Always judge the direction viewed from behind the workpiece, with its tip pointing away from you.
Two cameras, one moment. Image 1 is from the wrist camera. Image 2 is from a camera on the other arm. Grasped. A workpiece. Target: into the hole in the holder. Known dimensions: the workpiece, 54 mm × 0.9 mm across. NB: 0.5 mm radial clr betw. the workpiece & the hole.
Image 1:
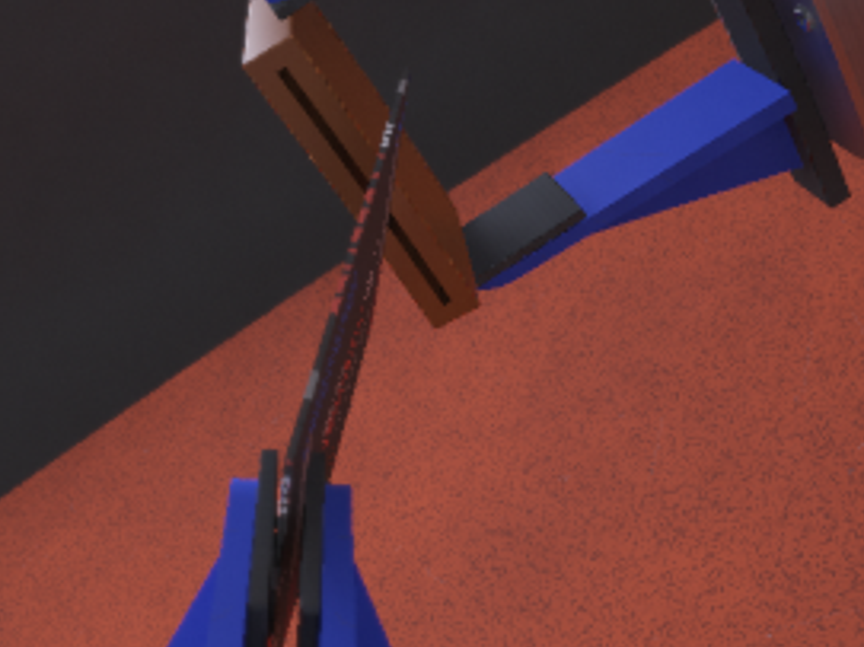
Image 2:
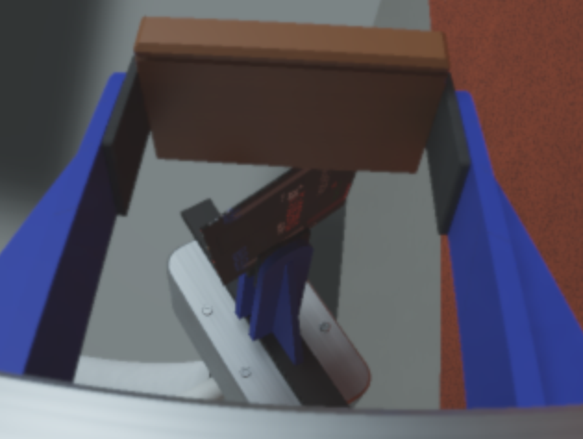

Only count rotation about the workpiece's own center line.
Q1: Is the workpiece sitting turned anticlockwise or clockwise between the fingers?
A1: clockwise

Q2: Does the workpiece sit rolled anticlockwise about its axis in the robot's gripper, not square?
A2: no
